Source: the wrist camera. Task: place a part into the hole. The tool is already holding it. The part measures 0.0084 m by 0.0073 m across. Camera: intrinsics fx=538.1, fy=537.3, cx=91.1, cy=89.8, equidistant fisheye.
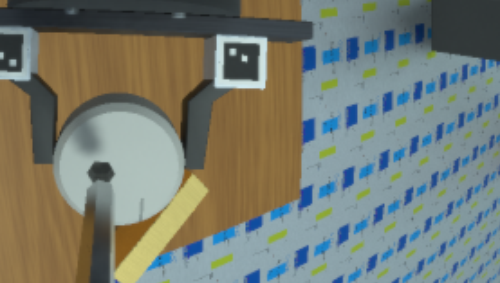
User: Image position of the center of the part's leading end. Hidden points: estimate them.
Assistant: (101, 191)
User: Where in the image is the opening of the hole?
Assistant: (101, 173)
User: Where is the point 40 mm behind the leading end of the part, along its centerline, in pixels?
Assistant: (96, 263)
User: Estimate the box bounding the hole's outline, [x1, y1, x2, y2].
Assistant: [87, 161, 114, 184]
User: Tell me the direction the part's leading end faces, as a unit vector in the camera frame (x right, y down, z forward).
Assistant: [0.04, -0.22, 0.97]
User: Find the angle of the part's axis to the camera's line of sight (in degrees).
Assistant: 24°
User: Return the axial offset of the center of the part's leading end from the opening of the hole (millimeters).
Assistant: 18 mm
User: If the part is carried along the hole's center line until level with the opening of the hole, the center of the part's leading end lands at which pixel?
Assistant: (101, 169)
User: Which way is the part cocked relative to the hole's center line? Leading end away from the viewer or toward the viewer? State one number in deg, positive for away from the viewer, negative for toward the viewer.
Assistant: 0
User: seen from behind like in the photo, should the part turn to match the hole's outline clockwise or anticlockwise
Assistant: anticlockwise
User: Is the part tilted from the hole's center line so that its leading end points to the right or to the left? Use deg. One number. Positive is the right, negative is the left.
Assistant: 1
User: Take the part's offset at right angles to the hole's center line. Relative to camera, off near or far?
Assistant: Near
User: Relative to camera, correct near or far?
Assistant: Far
